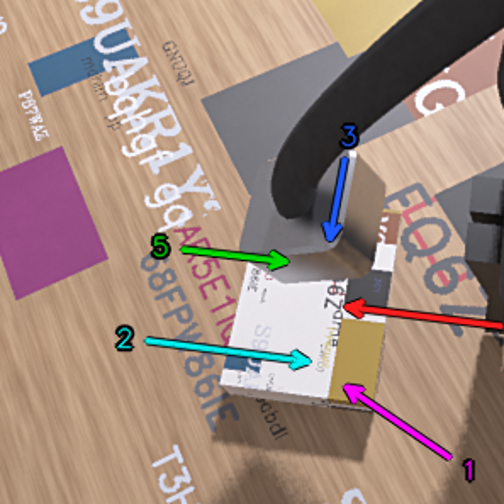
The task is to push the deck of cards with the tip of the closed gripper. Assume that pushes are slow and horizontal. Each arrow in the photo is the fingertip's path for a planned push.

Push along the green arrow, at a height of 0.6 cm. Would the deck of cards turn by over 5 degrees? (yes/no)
yes
